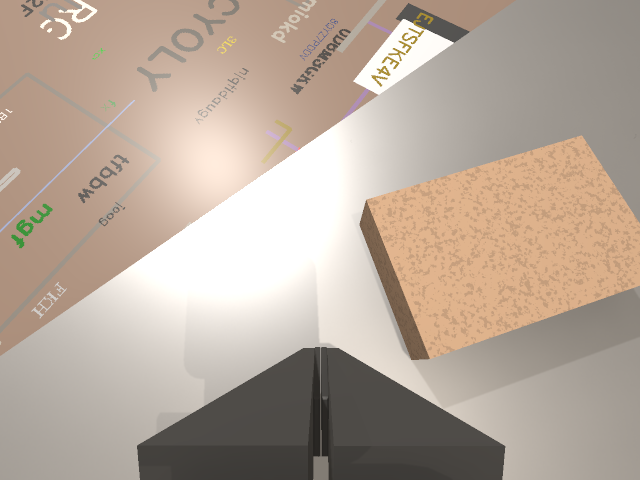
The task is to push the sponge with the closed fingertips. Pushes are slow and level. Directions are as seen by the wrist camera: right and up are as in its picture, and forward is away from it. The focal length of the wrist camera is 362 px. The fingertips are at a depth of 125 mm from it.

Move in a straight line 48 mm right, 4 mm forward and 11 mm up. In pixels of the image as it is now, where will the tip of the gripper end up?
[455, 335]

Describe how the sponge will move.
It slides, and turns counterclockwise by about 15° (seen from above).
